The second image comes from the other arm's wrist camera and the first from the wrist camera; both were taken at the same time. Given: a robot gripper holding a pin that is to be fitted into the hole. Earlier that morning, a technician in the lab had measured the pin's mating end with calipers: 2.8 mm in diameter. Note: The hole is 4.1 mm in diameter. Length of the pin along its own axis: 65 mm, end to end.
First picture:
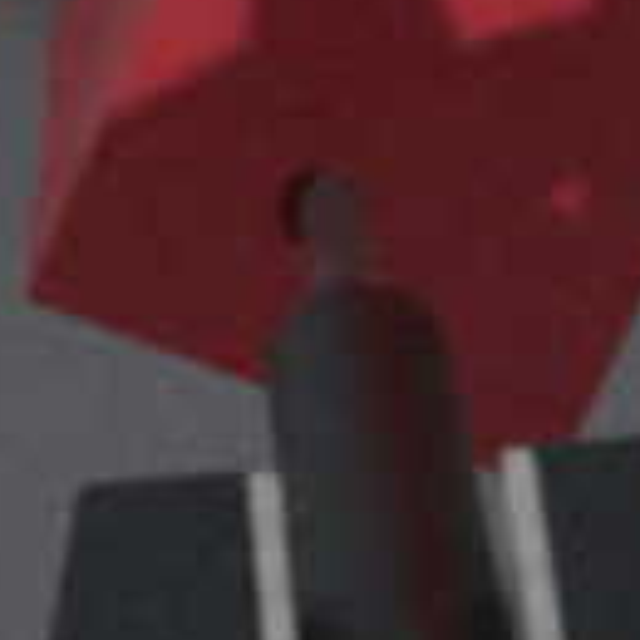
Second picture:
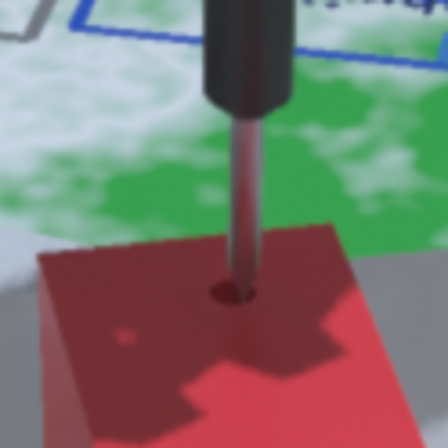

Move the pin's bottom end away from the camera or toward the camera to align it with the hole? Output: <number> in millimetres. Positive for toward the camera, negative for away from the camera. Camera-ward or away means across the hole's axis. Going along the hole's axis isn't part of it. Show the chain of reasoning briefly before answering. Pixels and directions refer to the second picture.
The second picture: tip at (243,302), hole at (232,292)
The first picture: tip at (326,171), hole at (320,210)
Let g be the gap along the axis, d the offset away from the second picture's camera, and s the offset to the right in the second picture
s ≈ 0.9 mm
In the second picture it looks -0.9 mm out along the axis: 0.84 g + 0.54 d = -0.9
In the first picture it looks 0.4 mm across the axis (right is positive): -0.6 d - 0.8 s = 0.4
Solving: g = 0.1 mm, d = -1.9 mm
Final answer: -1.9

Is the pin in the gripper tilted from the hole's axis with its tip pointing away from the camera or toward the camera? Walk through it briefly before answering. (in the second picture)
Tip at (243,302)
20 mm back along its center line: (247,106)
If it were straight, that would be at (244,96)
The difference has a component of 9.0 px toward the camera
At about 6.12 px/mm, that's 9.0 / 6.12 = 1.5 mm
Its tail end leans asin(1.5 / 20) = 4° that way, so its tip points away from the camera
Final answer: Away

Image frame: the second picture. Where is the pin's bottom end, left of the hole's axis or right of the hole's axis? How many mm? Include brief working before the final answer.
Tip at (243,302), hole at (232,292)
Gap along the axis ≈ 0.2 mm
Pushed straight in, it lands at (243,304)
Its miss has a component of 10.6 px right
Scale that way ≈ 11.53 px/mm
Offset = 10.6 / 11.53 = 0.9 mm
Final answer: Right, 0.9 mm
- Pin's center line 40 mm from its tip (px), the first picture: (393,583)
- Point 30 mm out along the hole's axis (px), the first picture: (341,551)
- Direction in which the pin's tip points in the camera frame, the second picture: [-0.02, 0.69, 0.72]
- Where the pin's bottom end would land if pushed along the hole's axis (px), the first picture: (326,169)
